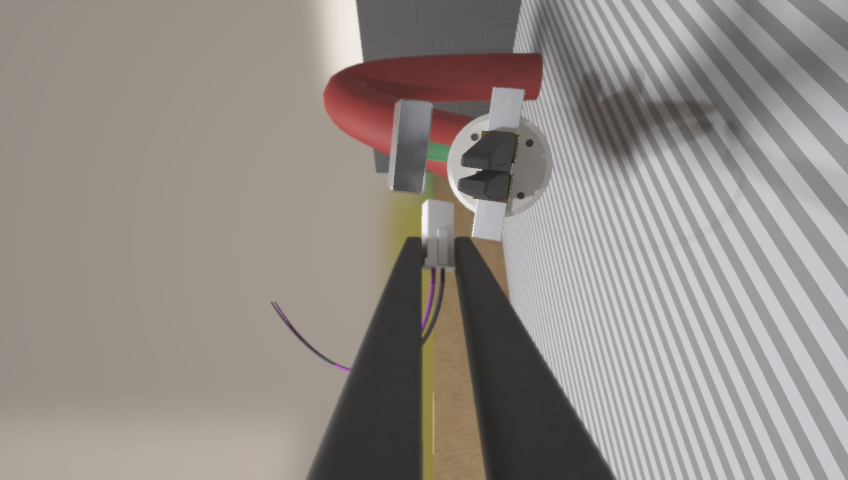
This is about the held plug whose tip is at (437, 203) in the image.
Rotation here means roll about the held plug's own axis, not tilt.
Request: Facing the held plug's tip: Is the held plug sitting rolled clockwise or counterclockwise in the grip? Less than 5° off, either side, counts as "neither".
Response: counterclockwise
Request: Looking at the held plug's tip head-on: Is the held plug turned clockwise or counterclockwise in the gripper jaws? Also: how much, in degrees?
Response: counterclockwise, 18.4°
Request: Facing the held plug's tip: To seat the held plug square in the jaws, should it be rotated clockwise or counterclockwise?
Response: clockwise
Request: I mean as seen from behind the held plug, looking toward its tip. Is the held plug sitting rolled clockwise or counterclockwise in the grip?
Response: clockwise
